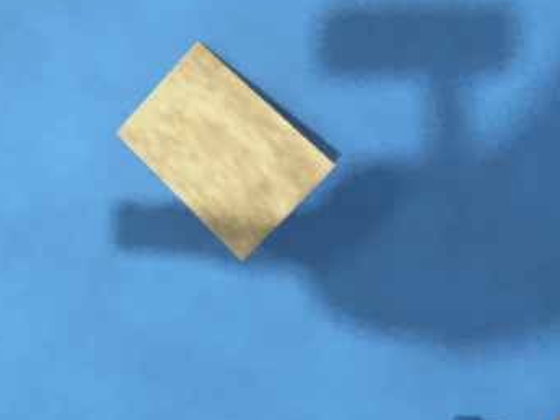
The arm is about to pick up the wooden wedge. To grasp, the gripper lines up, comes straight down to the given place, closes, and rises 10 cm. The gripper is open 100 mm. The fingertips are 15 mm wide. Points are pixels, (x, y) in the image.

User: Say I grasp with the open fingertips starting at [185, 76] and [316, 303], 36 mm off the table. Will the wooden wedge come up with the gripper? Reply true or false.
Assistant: false
